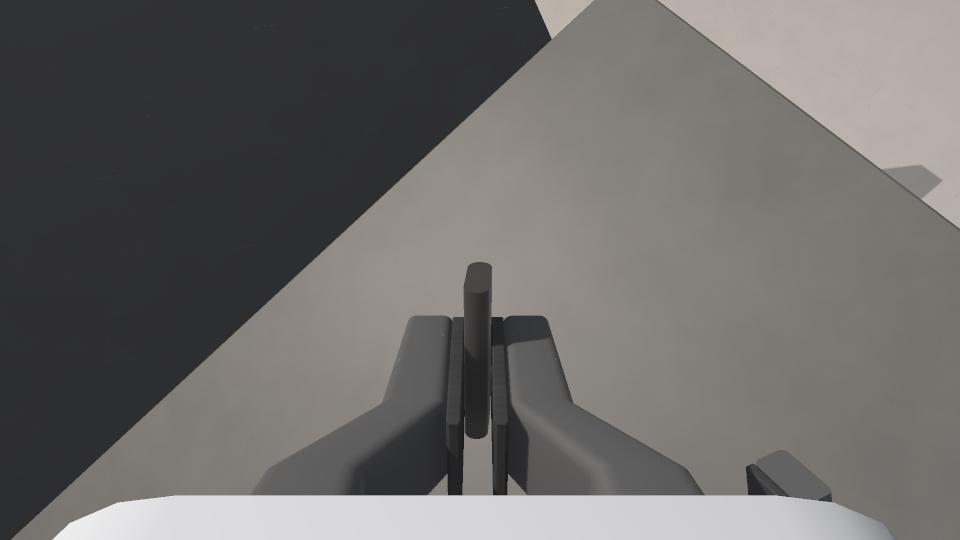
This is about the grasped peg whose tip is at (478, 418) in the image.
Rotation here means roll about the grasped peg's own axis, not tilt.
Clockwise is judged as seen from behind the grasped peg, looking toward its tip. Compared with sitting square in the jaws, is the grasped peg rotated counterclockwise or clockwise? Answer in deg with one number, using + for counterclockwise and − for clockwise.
-4
